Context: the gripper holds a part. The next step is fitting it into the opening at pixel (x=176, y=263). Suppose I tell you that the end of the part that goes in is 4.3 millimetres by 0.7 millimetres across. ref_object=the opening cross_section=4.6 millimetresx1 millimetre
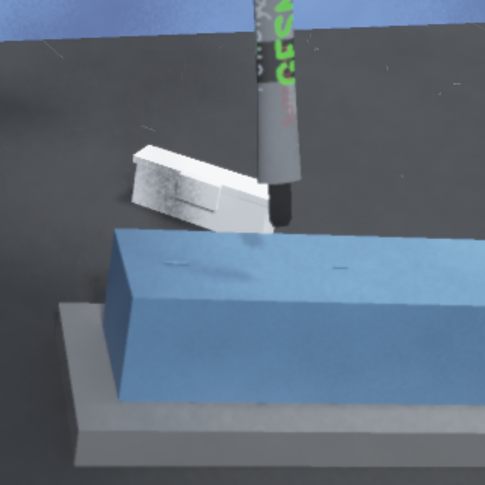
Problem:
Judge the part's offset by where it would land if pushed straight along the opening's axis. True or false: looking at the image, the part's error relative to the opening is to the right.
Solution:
True
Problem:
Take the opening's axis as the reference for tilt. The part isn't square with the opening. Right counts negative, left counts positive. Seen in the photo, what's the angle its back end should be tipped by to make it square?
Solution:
-12°
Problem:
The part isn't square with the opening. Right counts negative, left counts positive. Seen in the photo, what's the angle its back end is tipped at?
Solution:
12°
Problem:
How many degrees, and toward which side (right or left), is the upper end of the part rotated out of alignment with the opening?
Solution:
12° to the left
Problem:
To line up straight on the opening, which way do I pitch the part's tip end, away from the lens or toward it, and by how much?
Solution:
Away from the lens, 8°
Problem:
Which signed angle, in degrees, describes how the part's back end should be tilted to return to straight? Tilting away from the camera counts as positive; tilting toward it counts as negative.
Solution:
-8°
